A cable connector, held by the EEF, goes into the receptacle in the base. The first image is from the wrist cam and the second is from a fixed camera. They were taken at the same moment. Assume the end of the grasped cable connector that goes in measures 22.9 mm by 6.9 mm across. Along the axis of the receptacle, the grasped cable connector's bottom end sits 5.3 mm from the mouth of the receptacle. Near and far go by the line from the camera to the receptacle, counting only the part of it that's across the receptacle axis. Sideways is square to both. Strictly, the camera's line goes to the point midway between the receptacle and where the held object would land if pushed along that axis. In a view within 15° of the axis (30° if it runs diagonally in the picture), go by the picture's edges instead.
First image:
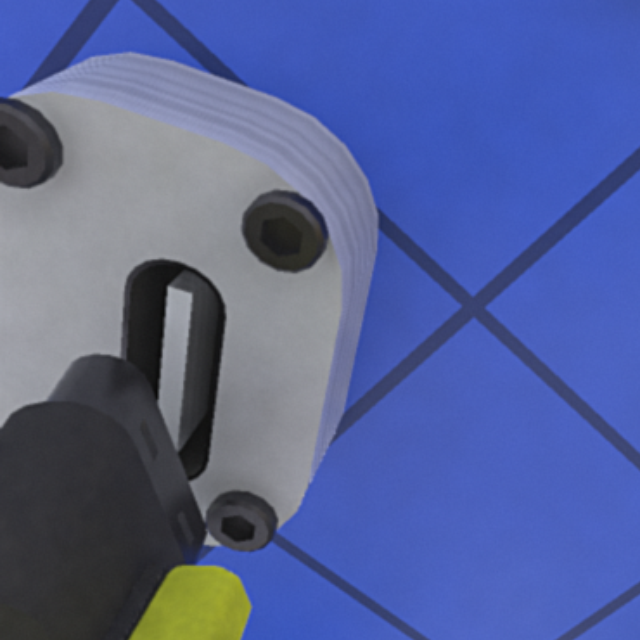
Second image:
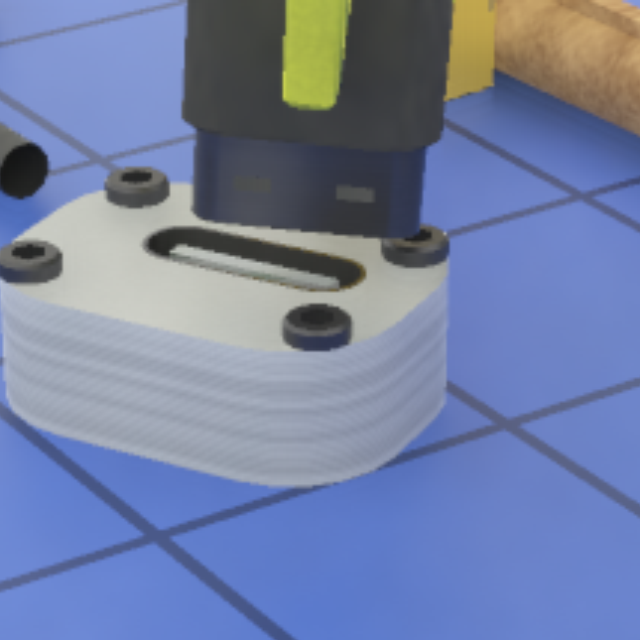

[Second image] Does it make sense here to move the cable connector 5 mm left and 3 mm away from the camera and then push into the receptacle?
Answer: Not yet. Swing the cable connector's back end 3.9° left and 5.6° towards the camera, pivoting on its leading end. Roll it 20.9° clockwise, as seen from its back end. Then make that move, and guide it straight in.

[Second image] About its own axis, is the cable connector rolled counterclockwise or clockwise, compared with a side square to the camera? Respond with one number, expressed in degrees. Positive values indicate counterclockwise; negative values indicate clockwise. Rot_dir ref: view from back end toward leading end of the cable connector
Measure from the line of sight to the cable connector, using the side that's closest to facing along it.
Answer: -5.7
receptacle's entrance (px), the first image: x=169, y=379
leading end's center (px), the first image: x=141, y=460
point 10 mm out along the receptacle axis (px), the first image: x=123, y=435
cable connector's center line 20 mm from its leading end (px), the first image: x=67, y=611
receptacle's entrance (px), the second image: x=252, y=258
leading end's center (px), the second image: x=304, y=221
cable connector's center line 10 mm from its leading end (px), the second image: x=311, y=123
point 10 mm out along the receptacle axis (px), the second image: x=251, y=165
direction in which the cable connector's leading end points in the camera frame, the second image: [-0.05, 0.89, 0.46]
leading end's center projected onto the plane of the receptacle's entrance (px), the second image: x=305, y=270
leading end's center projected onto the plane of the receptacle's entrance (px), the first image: x=163, y=430

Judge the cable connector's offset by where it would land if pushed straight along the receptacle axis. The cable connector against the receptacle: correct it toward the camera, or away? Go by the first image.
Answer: toward the camera

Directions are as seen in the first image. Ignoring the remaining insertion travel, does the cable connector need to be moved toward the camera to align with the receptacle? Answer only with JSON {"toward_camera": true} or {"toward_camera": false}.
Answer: {"toward_camera": true}
